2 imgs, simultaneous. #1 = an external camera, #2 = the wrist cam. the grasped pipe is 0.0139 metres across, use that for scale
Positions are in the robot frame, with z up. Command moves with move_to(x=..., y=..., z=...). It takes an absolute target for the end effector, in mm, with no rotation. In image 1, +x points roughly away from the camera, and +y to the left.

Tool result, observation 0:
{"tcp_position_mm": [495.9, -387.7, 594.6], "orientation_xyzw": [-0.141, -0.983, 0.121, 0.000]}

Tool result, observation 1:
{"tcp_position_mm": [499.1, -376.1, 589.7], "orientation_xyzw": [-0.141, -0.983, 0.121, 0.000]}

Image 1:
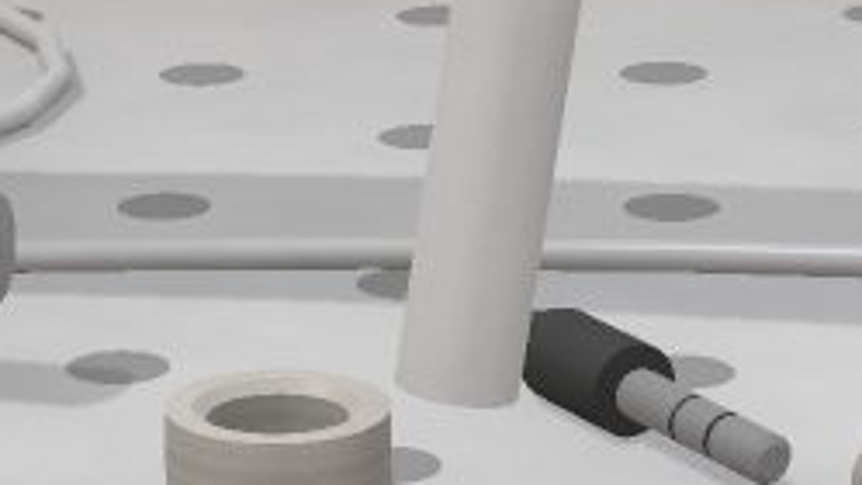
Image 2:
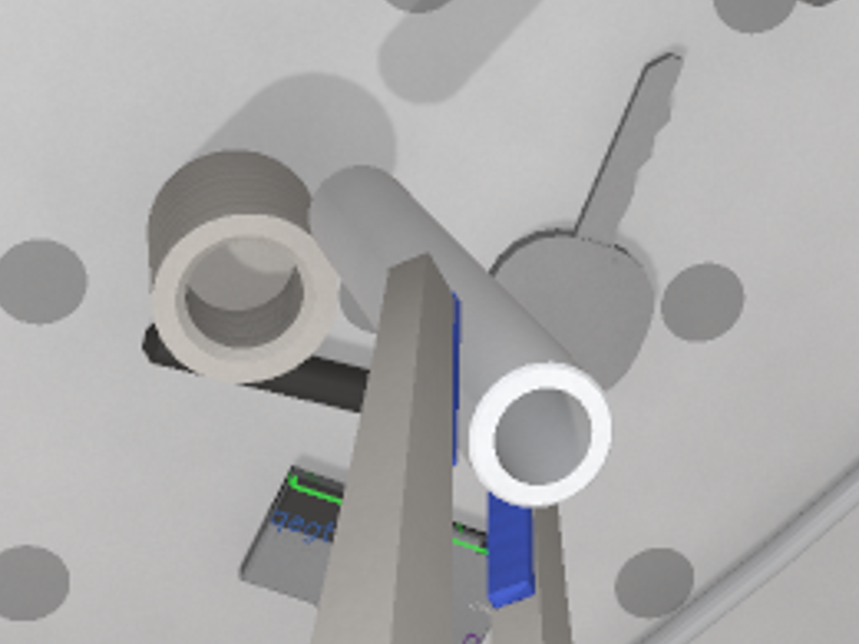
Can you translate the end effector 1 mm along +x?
move_to(x=500.1, y=-376.1, z=589.7)
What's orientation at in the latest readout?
[-0.141, -0.983, 0.121, 0.000]
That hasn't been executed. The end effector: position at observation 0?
[495.9, -387.7, 594.6]
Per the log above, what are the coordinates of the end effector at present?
[499.1, -376.1, 589.7]
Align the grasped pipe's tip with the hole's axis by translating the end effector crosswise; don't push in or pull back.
move_to(x=500.8, y=-356.3, z=589.7)
